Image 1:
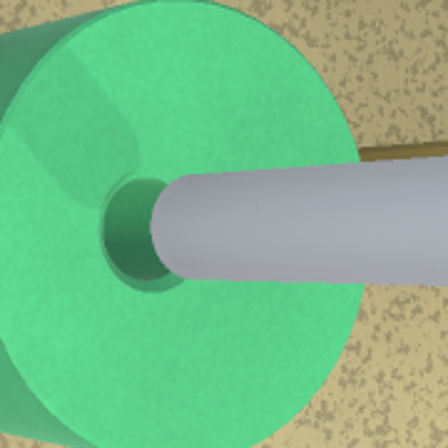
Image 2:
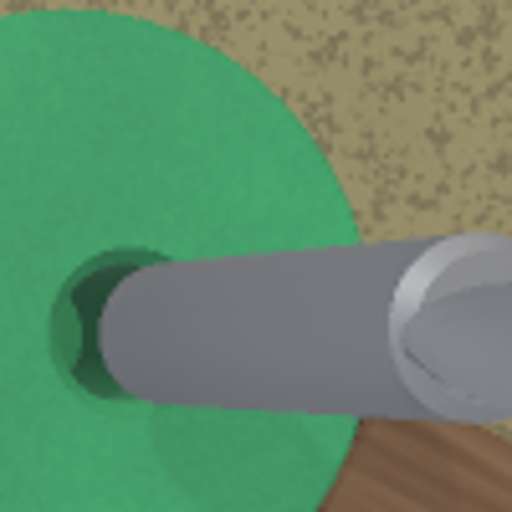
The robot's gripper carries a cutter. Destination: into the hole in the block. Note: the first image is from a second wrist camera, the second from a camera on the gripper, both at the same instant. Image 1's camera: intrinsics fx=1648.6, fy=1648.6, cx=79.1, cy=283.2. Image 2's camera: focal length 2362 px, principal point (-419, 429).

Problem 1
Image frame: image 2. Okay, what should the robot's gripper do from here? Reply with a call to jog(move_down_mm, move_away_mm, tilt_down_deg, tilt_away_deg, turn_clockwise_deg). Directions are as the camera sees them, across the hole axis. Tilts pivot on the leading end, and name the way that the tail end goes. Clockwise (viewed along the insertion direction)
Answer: jog(-0.1, 0.0, 0, 0, 0)
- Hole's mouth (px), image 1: (153, 229)
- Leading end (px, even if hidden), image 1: (189, 227)
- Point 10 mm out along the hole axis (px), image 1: (203, 228)
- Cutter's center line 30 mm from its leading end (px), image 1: (368, 223)
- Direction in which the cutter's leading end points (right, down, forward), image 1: [-0.50, -0.02, 0.86]
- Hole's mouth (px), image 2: (130, 333)
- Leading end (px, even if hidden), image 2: (162, 334)
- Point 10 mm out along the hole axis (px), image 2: (175, 332)
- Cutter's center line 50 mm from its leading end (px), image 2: (467, 328)
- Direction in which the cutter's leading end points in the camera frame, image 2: [-0.13, -0.03, 0.99]
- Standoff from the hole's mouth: 7 mm
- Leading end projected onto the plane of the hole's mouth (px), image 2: (130, 334)
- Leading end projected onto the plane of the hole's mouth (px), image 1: (153, 227)
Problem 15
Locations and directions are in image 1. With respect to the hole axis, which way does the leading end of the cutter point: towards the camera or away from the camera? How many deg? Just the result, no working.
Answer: 0.0°
